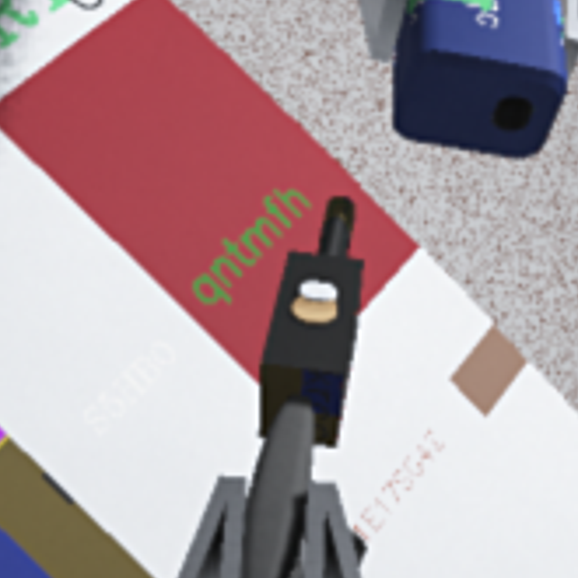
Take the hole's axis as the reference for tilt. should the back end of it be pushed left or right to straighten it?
right

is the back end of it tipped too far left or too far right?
left

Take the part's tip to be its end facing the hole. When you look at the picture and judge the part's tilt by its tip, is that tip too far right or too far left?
The tip is too far right.

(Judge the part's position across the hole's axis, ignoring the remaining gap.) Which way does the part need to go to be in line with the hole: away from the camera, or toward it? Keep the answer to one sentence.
It needs to go toward the camera.

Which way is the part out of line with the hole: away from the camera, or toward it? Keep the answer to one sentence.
It is out of line away from the camera.

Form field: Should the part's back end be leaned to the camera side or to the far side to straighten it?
The back end should be leaned 16° to the far side.

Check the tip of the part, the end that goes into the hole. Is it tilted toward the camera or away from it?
Away from it

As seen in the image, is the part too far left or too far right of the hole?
Too far left
